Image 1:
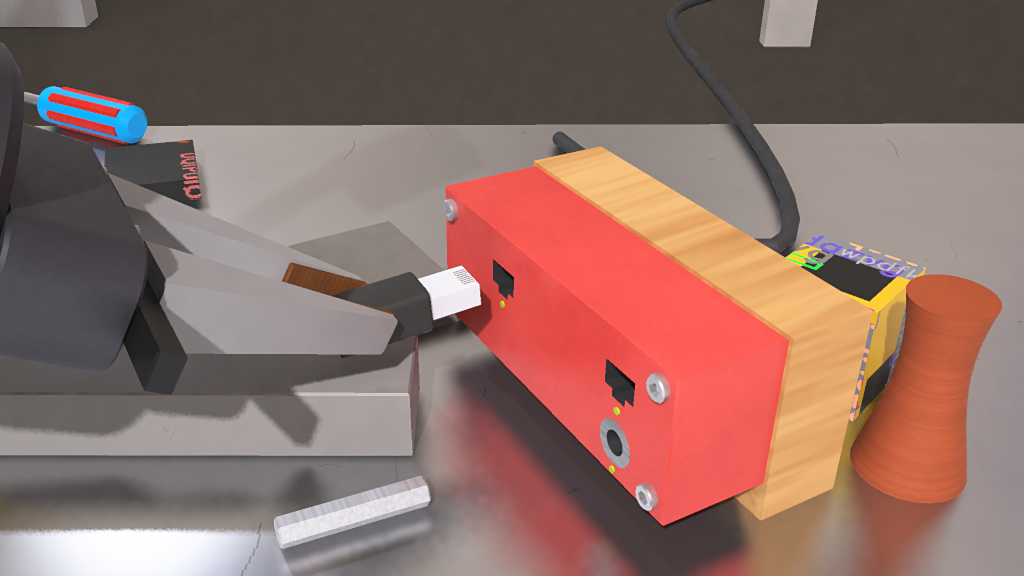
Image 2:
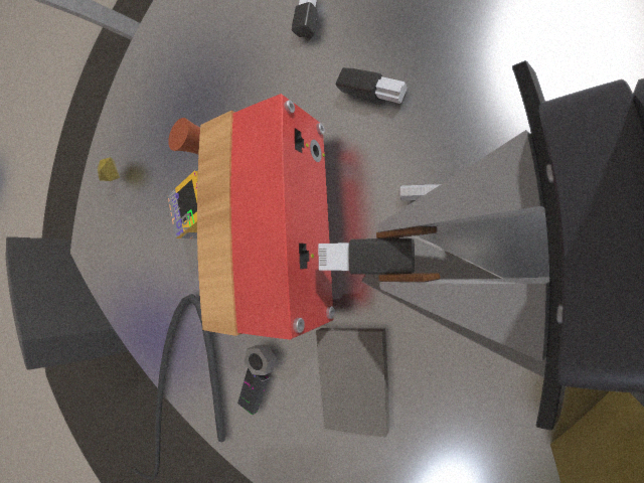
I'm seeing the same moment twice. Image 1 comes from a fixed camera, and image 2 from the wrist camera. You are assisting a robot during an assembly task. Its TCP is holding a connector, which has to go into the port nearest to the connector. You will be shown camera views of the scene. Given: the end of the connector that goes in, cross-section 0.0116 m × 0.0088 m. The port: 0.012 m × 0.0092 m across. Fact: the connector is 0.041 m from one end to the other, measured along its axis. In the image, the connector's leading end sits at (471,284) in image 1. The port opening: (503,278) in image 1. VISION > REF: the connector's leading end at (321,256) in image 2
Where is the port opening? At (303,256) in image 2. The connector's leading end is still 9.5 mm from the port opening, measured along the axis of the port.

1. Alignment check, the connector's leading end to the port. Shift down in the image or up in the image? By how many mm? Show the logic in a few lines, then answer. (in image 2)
Leading end at (321,256), port at (303,256)
Gap along the axis ≈ 9.5 mm
Pushed straight in, it lands at (303,257)
Its miss has a component of 1.9 px down in the image
Scale that way ≈ 2.15 px/mm
Offset = 1.9 / 2.15 = 0.9 mm
Answer: 0.9 mm up
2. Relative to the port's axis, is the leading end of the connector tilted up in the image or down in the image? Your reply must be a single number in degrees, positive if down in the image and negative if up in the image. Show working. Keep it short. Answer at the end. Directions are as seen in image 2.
Leading end at (321,256)
30 mm back along its center line: (387,256)
If it were straight, that would be at (386,252)
The difference has a component of 3.5 px down in the image
At about 2.42 px/mm, that's 3.5 / 2.42 = 1.4 mm
Its rear end leans asin(1.4 / 30) = 3° that way, so its leading end points up in the image
Answer: -3
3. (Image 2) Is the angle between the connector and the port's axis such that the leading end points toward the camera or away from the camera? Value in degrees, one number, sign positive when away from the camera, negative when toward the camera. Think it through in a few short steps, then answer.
If it were straight, the connector would be seen about 62° from end-on
It's seen about 67° from end-on
Its rear end leans 67 - 62 = 5° away from the camera, so its leading end points toward the camera
Answer: -5
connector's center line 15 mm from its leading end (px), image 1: (422,300)
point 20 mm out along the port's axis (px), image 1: (439,295)
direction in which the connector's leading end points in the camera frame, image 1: [0.89, -0.29, 0.36]
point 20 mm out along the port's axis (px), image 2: (342,253)
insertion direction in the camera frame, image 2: [-0.89, 0.08, 0.46]
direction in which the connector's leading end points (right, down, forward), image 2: [-0.92, 0.03, 0.39]
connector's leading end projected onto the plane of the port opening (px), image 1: (501,276)
